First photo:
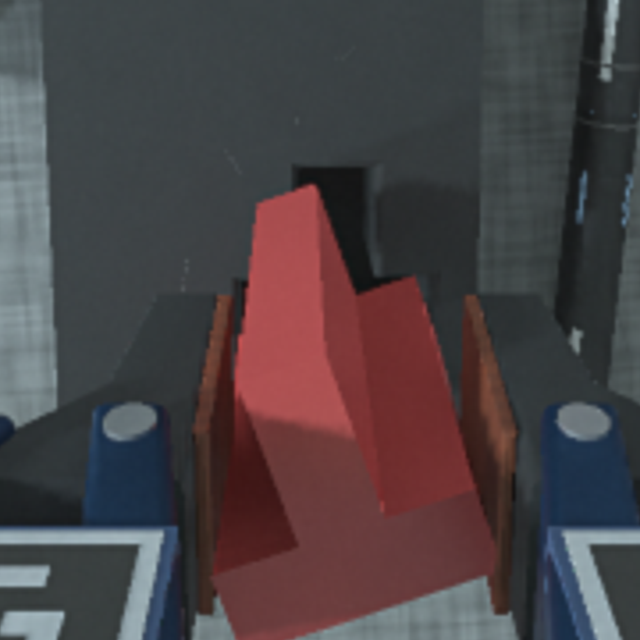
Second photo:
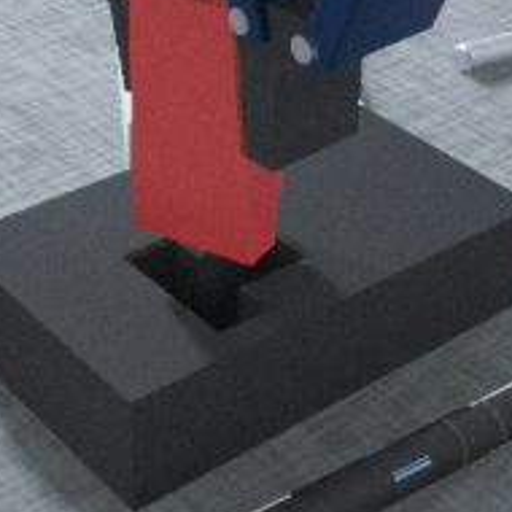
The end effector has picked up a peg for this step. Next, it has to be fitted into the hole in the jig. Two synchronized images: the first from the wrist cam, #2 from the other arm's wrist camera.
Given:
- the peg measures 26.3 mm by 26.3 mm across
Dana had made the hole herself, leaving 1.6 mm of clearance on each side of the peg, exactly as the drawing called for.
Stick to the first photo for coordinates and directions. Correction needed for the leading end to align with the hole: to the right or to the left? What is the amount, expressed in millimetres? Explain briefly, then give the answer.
Leading end at x=317, y=278, hole at x=337, y=263
Gap along the axis ≈ 9.3 mm
Pushed straight in, it lands at x=313, y=252
Its miss has a component of 21.5 px to the left
Scale that way ≈ 6.64 px/mm
Offset = 21.5 / 6.64 = 3.2 mm
Answer: Right, 3.2 mm

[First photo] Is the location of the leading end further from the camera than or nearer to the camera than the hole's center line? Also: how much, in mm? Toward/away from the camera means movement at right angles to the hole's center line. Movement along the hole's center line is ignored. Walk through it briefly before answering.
The first photo: leading end at x=317, y=278, hole at x=337, y=263
The second photo: leading end at x=228, y=215, hole at x=230, y=265
Let g be the gap along the axis, d the offset away from the first photo's camera, and s the offset to the right in the first photo
s ≈ -3.2 mm
In the first photo it looks 1.4 mm out along the axis: 0.39 g + 0.92 d + 0.02 s = 1.4
In the second photo it looks 9.9 mm out along the axis: 0.82 g - 0.43 d - 0.37 s = 9.9
Solving: g = 9.4 mm, d = -2.4 mm
Answer: Nearer, 2.4 mm

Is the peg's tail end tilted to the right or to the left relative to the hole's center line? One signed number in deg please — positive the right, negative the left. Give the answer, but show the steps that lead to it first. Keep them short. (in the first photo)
Leading end at x=317, y=278
30 mm back along its center line: x=322, y=387
If it were straight, that would be at x=332, y=388
The difference has a component of 10.1 px to the left
At about 8.92 px/mm, that's 10.1 / 8.92 = 1.1 mm
Its tail end leans asin(1.1 / 30) = 2° that way, so its leading end points to the right
Answer: -2

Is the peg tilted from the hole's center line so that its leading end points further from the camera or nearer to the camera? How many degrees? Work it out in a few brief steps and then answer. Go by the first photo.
Leading end at x=317, y=278
30 mm back along its center line: x=322, y=387
If it were straight, that would be at x=332, y=388
The difference has a component of 3.1 px nearer to the camera
At about 8.3 px/mm, that's 3.1 / 8.3 = 0.4 mm
Its tail end leans asin(0.4 / 30) = 1° that way, so its leading end points further from the camera
Answer: Further, 1°

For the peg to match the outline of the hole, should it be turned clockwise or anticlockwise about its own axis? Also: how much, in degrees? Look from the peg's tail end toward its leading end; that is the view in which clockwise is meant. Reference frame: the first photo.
Clockwise, 19°

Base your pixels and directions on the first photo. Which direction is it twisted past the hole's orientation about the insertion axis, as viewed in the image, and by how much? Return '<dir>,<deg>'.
counterclockwise,19
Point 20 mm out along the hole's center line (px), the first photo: x=349, y=324
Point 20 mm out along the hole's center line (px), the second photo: x=234, y=178
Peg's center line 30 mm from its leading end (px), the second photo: x=230, y=75
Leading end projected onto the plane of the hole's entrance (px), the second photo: x=226, y=254

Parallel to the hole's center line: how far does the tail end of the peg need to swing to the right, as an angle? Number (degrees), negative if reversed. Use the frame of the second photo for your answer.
1

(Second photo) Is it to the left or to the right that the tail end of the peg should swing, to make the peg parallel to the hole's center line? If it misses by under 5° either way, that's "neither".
neither
